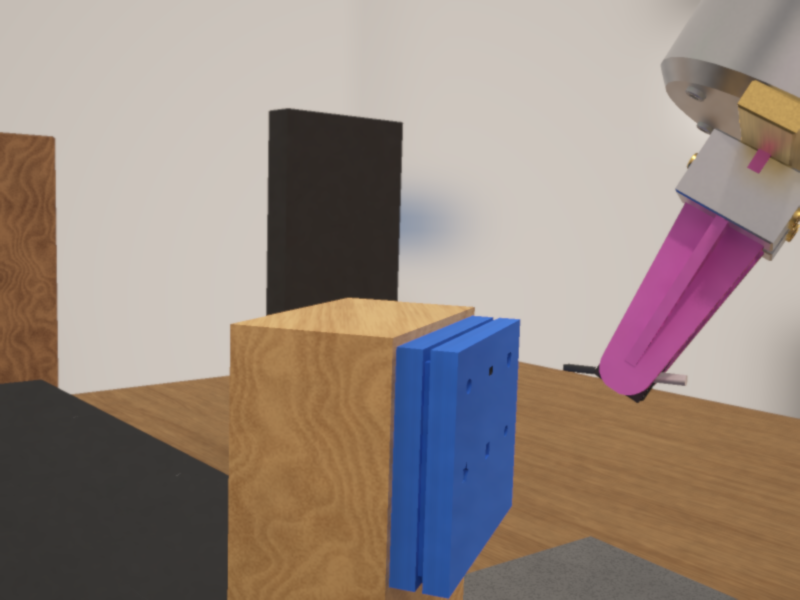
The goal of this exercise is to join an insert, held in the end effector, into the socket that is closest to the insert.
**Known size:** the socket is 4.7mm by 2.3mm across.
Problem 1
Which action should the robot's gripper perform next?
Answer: Tilt the insert's back end 4° farther from the camera, pivoting on its tip. Turn it 8° counterclockwise, as seen from its back end. Shift the insert 3 mm down in the image and 1 mm farther from the camera. Then slide it straight in.
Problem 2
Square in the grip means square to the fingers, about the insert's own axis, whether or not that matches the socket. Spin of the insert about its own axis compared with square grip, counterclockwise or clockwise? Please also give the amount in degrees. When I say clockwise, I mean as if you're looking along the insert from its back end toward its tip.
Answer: Can't tell exactly from this view: probably between 23° clockwise and 5° counterclockwise. A closer look or another angle would help.
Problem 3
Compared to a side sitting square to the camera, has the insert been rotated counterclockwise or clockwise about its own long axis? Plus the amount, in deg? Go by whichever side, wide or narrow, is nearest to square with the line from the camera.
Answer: Can't tell exactly from this view: somewhere between 11° clockwise and 18° counterclockwise. I'd look again from closer, or from another side.
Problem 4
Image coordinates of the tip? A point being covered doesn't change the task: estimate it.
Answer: [564, 367]
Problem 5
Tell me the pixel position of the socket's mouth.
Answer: [490, 370]
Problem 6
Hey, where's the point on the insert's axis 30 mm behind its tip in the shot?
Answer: [680, 379]
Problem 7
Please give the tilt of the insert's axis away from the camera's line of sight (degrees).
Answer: 78°
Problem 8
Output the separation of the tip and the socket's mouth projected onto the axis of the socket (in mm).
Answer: 20 mm
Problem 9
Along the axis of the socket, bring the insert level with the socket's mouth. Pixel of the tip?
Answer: [490, 360]
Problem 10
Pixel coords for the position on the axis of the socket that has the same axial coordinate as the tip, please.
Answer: [564, 377]
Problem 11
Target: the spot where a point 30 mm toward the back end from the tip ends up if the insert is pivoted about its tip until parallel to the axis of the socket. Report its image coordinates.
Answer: [681, 377]
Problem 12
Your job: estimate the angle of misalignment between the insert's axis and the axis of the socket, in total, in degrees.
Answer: 4°
